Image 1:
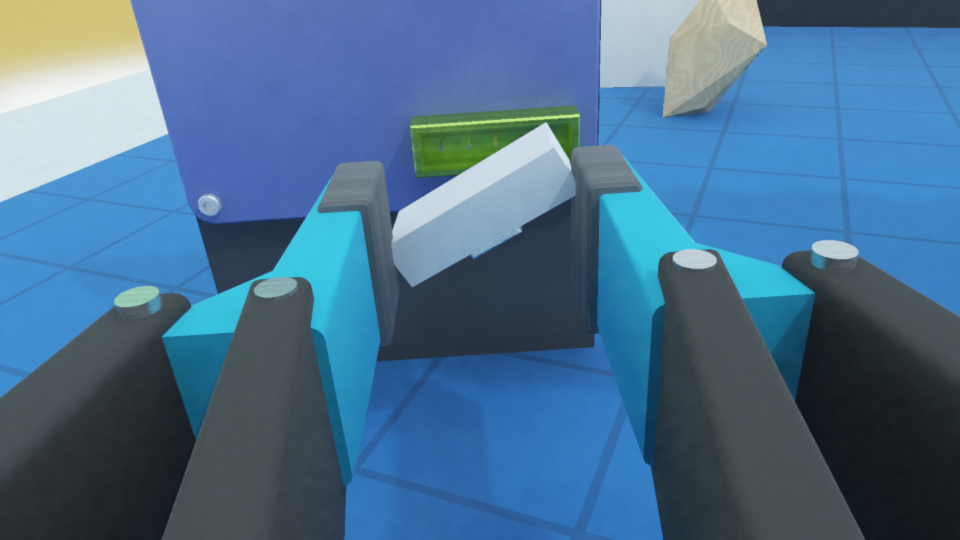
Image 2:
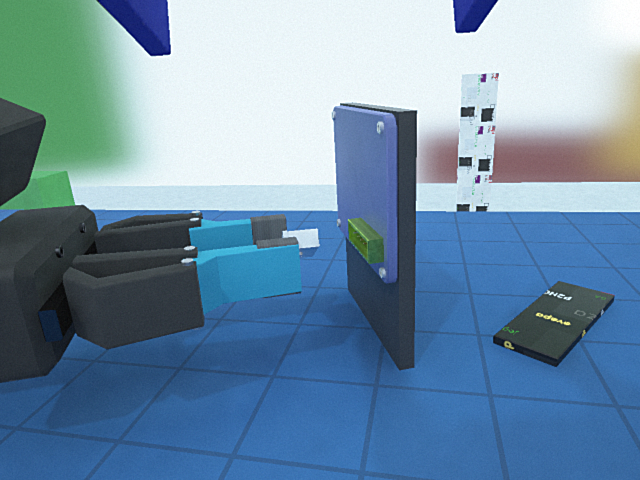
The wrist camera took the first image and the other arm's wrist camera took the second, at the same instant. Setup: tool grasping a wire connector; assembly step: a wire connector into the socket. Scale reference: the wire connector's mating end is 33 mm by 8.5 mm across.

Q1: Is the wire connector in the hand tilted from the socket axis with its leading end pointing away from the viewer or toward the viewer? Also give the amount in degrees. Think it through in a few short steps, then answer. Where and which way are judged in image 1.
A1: If it were straight, the wire connector would be seen about 22° from end-on
It's seen about 21° from end-on
Its back end leans 22 - 21 = 1° toward the viewer, so its leading end points away from the viewer
=> 1 degree away
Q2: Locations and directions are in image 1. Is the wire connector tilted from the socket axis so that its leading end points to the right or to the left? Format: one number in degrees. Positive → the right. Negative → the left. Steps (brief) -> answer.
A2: Leading end at [482, 185]
10 mm back along its center line: [480, 206]
If it were straight, that would be at [483, 206]
The difference has a component of 3.4 px to the left
At about 5.62 px/mm, that's 3.4 / 5.62 = 0.6 mm
Its back end leans asin(0.6 / 10) = 3° that way, so its leading end points to the right
=> 3
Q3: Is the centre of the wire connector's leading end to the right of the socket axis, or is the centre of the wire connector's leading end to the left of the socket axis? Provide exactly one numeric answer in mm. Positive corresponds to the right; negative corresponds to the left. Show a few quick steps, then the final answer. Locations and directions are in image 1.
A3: Leading end at [482, 185], socket at [496, 147]
Gap along the axis ≈ 21.1 mm
Pushed straight in, it lands at [479, 149]
Its miss has a component of 17.0 px to the left
Scale that way ≈ 4.6 px/mm
Offset = 17.0 / 4.6 = 3.7 mm
=> -3.7
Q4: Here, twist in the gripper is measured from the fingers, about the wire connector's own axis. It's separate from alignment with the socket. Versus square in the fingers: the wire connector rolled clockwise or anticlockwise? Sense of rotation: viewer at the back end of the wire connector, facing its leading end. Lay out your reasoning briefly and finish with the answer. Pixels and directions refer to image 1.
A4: Across its leading end, its midline runs from [412, 227] to [557, 141]
Square in the fingers, that would run from [396, 189] to [569, 181]
So it's rolled about 29° anticlockwise
=> Anticlockwise
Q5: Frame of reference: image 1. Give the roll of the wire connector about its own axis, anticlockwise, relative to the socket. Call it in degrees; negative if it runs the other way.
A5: 29
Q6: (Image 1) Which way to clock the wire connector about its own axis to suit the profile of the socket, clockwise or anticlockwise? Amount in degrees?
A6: 29 degrees clockwise
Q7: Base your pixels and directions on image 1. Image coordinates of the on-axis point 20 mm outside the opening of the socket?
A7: [501, 181]
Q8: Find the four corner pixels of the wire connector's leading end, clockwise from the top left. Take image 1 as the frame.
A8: [399, 210], [546, 121], [569, 159], [424, 243]
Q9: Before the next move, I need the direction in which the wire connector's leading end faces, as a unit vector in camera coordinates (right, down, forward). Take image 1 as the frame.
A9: [0.03, -0.47, 0.88]
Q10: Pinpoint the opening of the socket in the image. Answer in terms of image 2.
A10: [357, 240]
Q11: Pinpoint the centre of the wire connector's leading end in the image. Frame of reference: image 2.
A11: [315, 243]
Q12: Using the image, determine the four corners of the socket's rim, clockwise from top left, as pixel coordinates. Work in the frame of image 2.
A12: [348, 222], [367, 242], [367, 259], [349, 238]
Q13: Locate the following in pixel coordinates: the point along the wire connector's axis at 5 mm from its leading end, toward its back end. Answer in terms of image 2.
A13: [305, 244]
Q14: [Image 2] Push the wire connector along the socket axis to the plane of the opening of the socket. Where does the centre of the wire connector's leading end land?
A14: [355, 238]
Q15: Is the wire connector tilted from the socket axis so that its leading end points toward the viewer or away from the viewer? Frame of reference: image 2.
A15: Toward
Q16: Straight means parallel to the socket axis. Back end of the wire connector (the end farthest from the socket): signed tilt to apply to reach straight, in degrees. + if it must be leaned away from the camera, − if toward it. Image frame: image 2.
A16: -3°
